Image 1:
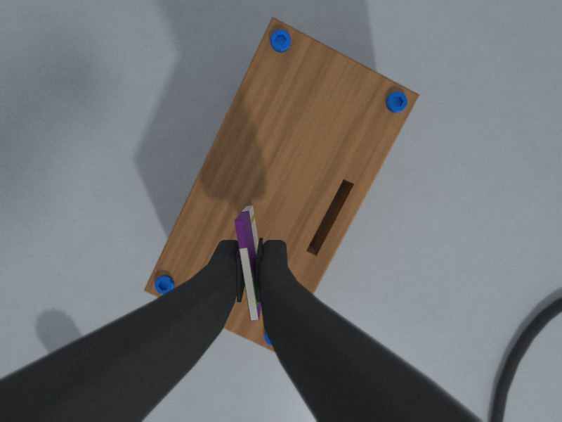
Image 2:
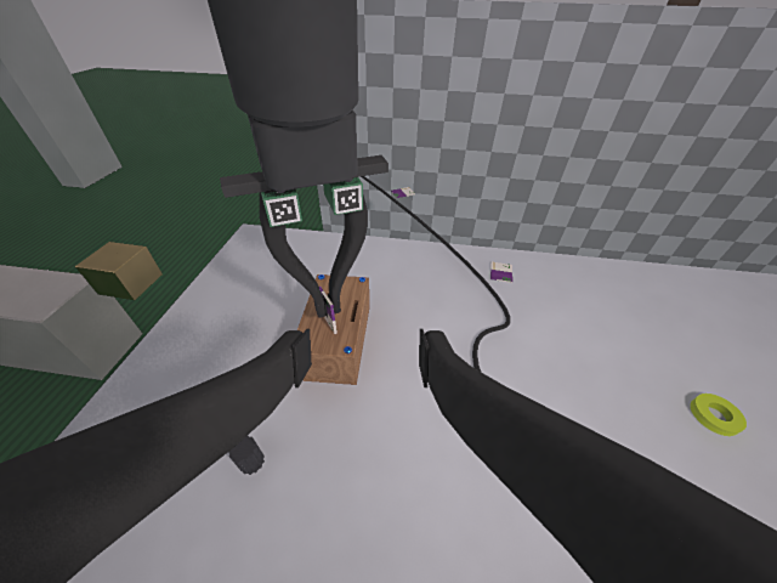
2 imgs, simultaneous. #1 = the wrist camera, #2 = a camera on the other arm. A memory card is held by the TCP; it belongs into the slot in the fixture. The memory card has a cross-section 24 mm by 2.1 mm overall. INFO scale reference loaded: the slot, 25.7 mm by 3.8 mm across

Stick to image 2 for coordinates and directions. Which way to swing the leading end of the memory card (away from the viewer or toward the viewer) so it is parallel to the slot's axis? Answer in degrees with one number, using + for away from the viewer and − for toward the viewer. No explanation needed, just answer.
+0.7
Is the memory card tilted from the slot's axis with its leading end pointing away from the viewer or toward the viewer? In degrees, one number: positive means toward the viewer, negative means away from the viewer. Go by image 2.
+0.7
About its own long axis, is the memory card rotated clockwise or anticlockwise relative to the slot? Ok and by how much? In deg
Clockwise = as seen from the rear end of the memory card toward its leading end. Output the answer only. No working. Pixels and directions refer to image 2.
Anticlockwise, 34.8 deg
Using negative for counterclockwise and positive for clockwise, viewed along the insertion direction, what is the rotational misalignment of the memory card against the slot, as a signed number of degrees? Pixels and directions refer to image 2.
-34.8°
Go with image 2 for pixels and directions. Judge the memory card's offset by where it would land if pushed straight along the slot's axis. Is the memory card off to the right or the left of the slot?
It's off to the left.
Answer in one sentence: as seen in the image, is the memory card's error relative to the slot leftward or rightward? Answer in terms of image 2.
Its error is leftward.
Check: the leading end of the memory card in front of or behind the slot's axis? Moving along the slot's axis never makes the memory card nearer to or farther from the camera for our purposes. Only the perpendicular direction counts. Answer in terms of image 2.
In front
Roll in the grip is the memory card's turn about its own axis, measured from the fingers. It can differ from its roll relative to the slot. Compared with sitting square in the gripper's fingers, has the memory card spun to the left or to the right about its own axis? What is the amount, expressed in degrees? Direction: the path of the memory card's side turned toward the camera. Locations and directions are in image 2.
Right, 8.3 deg
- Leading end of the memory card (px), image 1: [255, 243]
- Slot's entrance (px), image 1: [329, 217]
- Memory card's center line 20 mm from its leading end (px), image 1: [250, 258]
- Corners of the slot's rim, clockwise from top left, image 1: [343, 178], [354, 184], [316, 256], [306, 251]
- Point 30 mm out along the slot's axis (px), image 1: [348, 236]
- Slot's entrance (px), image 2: [354, 310]
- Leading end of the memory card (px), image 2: [329, 324]
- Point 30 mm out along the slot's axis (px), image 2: [352, 284]
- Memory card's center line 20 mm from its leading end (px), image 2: [327, 306]
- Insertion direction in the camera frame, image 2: [-0.01, 0.71, 0.70]
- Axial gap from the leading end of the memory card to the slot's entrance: 0.3 mm
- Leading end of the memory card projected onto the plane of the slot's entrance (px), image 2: [330, 324]
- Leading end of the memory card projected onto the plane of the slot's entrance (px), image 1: [255, 242]
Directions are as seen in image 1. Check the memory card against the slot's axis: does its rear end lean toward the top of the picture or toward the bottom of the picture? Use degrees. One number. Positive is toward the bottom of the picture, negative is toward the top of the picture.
-0.7
